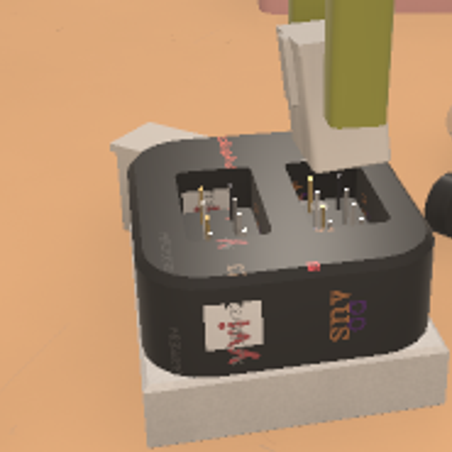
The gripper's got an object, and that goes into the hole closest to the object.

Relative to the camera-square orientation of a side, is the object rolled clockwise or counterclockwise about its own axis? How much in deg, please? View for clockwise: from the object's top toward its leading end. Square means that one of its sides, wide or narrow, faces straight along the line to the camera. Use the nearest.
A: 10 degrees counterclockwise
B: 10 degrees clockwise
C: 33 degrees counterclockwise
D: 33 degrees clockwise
A

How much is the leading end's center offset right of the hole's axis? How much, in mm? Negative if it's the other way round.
+1

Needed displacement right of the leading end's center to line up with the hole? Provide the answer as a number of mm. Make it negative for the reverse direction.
-1

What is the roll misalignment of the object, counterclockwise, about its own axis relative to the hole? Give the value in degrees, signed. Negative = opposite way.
-2

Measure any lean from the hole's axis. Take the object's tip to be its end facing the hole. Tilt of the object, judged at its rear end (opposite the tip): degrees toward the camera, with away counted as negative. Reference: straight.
-10°

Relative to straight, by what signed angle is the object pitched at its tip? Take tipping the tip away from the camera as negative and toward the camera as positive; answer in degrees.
+10°

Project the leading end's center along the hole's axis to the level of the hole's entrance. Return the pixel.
[338, 183]

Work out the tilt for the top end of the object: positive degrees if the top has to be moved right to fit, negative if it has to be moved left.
+7°

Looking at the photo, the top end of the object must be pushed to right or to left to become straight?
right

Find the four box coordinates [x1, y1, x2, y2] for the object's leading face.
[291, 128, 393, 174]

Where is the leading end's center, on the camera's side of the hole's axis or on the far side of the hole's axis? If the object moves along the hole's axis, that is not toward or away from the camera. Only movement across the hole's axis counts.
Far side

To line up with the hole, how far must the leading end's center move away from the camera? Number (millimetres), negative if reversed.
-3

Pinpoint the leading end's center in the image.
[339, 150]

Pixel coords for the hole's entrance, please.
[335, 190]

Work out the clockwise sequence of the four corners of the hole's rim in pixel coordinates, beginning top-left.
[283, 163], [355, 157], [393, 221], [311, 229]

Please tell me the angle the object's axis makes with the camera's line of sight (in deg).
75 degrees
